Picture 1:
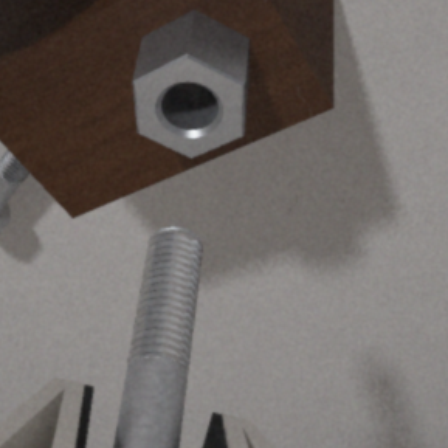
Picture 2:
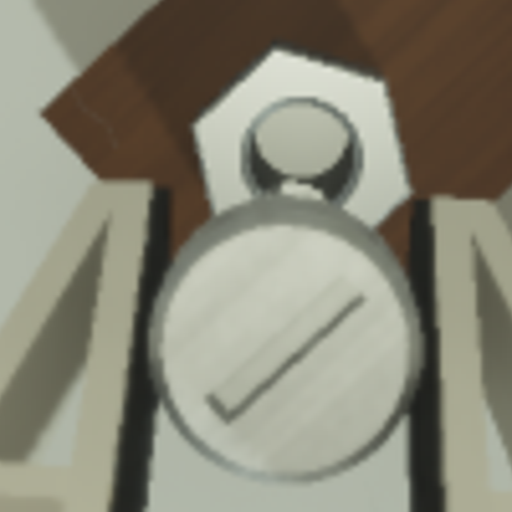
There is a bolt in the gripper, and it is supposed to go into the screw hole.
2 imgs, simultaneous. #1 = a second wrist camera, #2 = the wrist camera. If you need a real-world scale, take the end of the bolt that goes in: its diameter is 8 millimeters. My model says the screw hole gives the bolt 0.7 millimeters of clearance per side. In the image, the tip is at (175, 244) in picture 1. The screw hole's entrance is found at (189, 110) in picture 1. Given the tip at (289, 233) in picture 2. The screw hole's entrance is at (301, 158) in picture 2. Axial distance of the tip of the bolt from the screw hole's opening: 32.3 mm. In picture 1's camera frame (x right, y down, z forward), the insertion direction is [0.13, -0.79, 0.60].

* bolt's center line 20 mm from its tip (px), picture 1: (159, 358)
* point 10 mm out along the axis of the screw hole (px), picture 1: (183, 150)
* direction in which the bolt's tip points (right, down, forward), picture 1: [0.13, -0.79, 0.60]
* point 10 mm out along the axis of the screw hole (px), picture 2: (301, 171)
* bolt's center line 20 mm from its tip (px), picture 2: (288, 275)
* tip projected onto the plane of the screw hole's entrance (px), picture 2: (292, 182)
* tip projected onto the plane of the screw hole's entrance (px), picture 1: (196, 100)
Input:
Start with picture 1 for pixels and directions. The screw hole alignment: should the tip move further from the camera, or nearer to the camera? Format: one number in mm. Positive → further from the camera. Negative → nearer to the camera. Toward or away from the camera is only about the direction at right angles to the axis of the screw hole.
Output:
2.1
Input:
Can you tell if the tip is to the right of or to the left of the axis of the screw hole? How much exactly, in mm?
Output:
right, 1.0 mm
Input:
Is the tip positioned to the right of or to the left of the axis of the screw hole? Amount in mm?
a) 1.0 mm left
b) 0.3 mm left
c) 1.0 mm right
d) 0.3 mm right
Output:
c
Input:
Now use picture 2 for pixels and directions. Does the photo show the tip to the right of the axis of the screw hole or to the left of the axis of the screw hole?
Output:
left
